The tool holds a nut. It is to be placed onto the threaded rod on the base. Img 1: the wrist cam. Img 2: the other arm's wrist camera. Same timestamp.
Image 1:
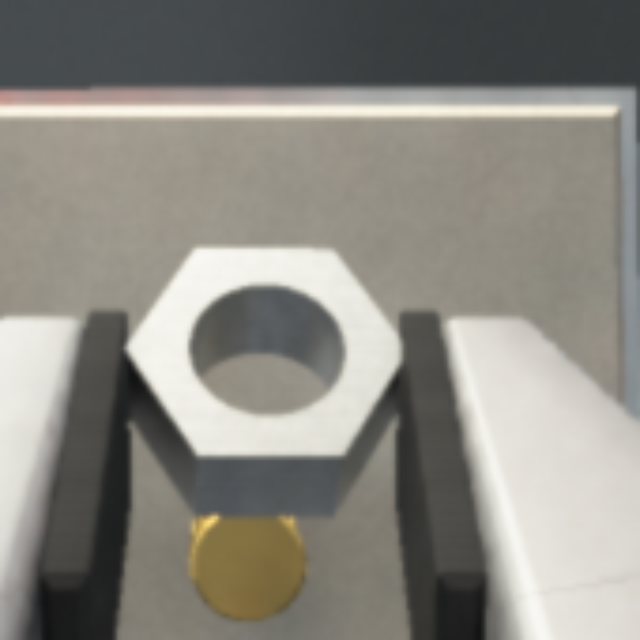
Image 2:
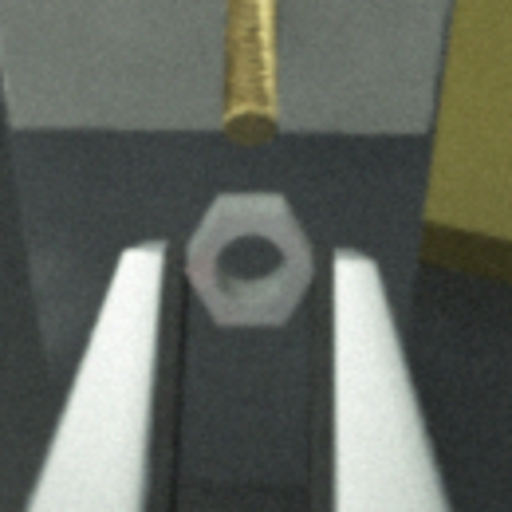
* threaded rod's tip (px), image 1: (248, 563)
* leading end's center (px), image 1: (261, 416)
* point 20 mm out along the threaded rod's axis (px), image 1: (253, 594)
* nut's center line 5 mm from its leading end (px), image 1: (265, 367)
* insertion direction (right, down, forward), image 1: [-0.02, 0.06, 1.00]
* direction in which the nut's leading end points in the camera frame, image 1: [-0.05, 0.59, 0.81]
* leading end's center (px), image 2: (249, 247)
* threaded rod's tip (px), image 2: (249, 128)
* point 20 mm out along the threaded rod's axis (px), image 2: (247, 249)
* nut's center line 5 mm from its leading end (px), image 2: (250, 263)
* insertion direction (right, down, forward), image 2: [0.02, -0.64, 0.76]
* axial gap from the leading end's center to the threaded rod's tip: 27.3 mm
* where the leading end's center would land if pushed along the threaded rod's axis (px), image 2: (252, 76)
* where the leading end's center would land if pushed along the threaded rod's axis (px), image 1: (252, 406)

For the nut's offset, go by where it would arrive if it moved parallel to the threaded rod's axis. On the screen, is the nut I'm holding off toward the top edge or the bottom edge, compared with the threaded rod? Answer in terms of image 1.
top

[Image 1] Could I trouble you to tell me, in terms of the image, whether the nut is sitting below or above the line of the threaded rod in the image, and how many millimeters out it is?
Above, 10.4 mm

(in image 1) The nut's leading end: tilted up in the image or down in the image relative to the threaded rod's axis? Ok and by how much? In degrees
down, 33°

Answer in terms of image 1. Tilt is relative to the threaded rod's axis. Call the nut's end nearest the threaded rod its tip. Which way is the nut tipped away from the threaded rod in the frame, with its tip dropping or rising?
dropping
